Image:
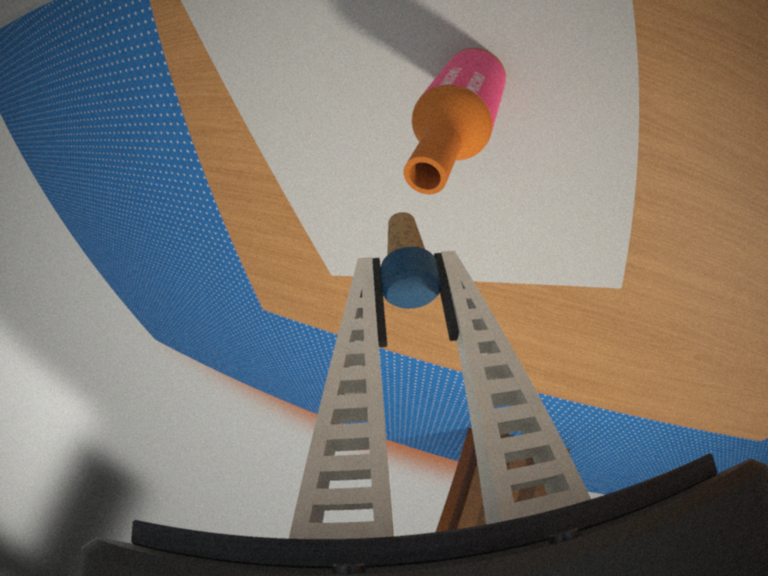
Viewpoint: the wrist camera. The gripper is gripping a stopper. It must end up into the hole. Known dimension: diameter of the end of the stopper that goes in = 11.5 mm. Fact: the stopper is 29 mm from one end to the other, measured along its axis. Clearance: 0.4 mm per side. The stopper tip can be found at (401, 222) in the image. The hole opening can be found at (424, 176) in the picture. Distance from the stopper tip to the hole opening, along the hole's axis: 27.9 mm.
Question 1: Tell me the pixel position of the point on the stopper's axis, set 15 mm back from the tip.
(406, 255)

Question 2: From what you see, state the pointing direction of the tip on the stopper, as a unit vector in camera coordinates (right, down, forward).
[-0.07, -0.77, 0.63]

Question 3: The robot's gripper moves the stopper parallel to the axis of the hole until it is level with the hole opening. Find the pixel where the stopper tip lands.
(424, 176)

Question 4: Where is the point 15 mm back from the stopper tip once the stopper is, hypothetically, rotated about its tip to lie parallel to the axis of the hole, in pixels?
(385, 254)

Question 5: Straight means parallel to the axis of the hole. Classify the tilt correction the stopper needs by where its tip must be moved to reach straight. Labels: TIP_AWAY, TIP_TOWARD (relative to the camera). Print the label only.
TIP_TOWARD

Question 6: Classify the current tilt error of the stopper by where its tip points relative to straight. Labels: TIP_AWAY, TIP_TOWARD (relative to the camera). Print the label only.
TIP_AWAY

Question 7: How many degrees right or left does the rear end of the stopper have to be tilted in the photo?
23° left.

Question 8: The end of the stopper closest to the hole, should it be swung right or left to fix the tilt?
It should be swung right.
